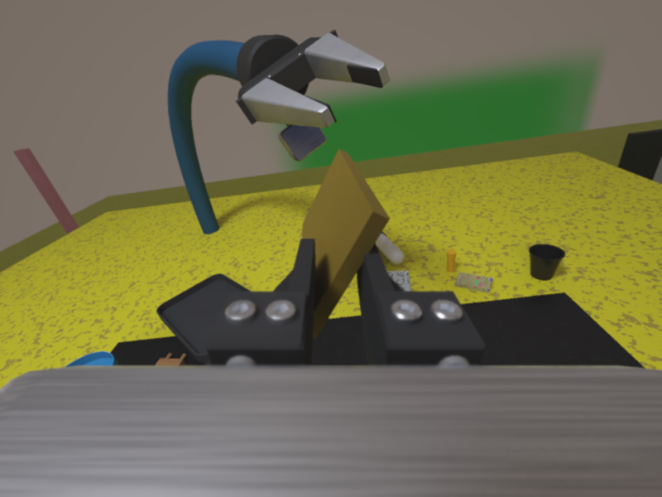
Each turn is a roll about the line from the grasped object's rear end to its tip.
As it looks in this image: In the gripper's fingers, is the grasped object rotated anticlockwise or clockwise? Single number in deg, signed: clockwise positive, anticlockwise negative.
26
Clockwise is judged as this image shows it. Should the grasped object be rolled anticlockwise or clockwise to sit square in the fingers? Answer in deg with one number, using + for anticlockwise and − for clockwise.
26
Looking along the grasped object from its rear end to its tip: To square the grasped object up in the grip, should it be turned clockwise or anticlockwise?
Anticlockwise
